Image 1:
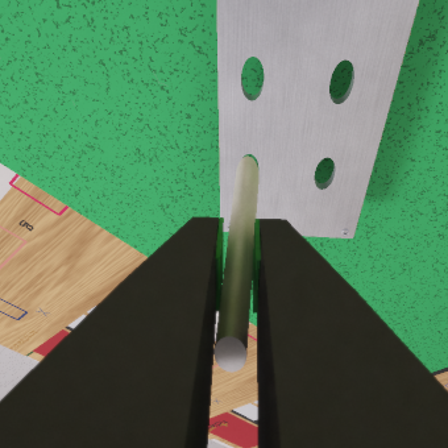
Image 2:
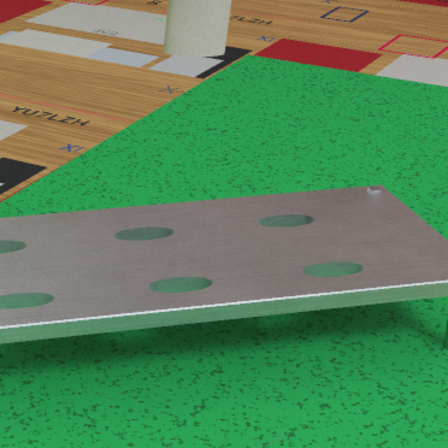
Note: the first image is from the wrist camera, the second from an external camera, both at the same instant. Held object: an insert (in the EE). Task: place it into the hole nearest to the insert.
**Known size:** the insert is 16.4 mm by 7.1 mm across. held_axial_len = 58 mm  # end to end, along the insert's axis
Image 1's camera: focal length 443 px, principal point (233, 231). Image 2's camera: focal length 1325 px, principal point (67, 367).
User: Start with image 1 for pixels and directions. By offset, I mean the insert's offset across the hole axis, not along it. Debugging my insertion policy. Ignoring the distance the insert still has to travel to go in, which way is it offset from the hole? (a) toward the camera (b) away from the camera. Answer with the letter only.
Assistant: b
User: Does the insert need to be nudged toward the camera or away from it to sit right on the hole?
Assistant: Toward it
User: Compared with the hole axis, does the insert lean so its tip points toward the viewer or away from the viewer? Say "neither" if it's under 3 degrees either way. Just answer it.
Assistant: toward
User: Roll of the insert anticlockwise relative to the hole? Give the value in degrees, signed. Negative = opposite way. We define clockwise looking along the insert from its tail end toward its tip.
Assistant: 0
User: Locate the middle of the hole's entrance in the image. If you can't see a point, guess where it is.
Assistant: (252, 79)
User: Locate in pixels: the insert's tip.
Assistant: (247, 177)
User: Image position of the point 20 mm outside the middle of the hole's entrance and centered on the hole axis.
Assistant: (250, 103)
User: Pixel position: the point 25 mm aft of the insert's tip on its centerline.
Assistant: (241, 239)
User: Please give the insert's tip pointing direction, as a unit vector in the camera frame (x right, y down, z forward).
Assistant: [0.08, -0.74, 0.67]
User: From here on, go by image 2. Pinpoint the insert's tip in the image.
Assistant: (193, 52)
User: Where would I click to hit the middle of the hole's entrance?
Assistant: (180, 284)
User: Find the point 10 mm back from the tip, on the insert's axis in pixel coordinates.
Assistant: (198, 13)
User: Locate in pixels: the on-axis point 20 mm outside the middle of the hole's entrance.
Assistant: (183, 217)
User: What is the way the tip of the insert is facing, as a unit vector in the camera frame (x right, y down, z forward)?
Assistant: [-0.07, 0.87, 0.49]
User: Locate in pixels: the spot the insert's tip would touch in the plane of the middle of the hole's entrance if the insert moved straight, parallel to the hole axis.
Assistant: (181, 282)
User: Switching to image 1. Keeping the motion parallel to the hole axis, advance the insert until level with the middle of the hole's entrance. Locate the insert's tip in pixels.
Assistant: (254, 81)
